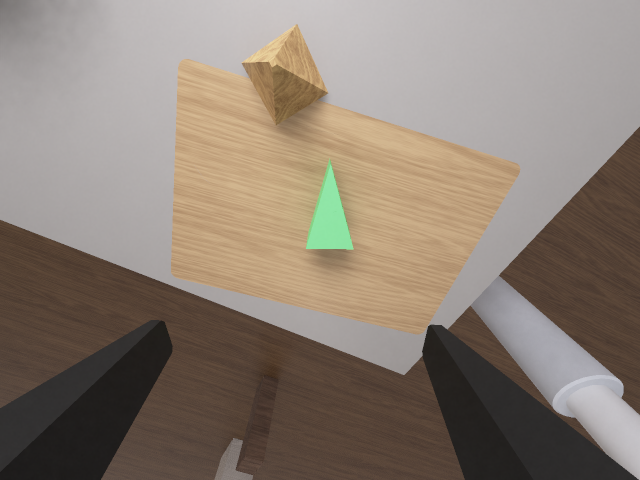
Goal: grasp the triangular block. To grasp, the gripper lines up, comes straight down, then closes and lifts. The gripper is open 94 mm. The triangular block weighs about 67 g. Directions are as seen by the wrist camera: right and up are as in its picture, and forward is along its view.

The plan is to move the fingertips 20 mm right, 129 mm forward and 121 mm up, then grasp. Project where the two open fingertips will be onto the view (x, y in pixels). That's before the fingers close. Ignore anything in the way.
[279, 142] and [385, 142]

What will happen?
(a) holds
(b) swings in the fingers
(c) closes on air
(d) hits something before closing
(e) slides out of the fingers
c
